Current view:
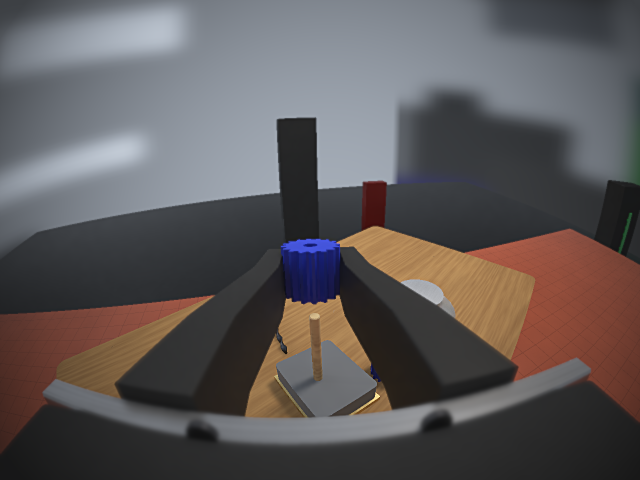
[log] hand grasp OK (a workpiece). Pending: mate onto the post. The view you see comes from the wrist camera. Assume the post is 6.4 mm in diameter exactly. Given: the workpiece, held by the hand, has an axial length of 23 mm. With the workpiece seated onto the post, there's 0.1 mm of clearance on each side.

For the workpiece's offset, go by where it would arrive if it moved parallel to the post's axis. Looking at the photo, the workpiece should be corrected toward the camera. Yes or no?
No
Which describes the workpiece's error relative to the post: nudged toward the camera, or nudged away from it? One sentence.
It's nudged toward the camera.
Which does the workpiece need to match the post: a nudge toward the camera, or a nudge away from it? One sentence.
It needs a nudge away from the camera.
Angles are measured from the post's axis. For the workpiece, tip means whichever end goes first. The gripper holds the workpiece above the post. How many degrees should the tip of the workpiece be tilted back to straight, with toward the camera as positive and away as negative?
-11°
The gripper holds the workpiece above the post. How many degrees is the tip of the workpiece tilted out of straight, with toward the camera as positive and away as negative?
+11°
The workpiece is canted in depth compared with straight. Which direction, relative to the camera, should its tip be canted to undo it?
Away from the camera
